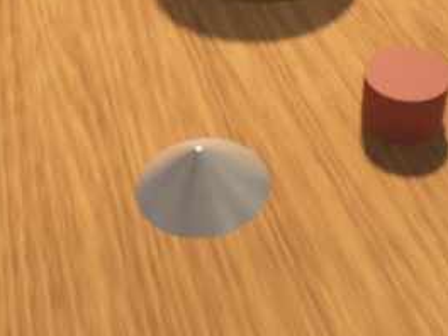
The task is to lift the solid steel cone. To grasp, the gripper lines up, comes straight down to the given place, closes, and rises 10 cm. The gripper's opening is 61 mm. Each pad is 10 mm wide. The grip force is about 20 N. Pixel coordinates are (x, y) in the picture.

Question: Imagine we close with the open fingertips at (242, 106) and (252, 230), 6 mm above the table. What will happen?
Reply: It slips out as the fingers close.
